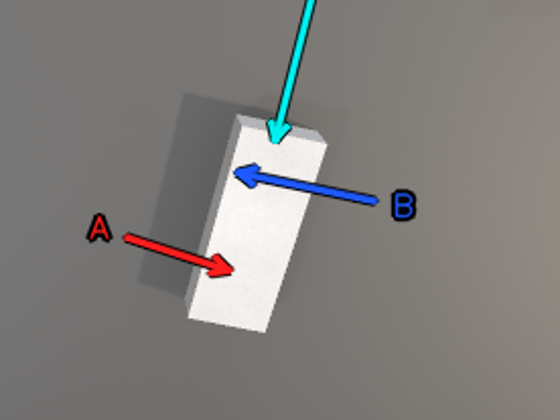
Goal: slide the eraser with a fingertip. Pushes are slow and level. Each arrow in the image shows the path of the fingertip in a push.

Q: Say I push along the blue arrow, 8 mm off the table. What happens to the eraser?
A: It slides, and turns counterclockwise by about 45° (seen from above).

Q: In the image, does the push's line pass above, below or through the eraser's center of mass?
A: Above it

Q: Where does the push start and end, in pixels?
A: From (374, 200) to (238, 172)
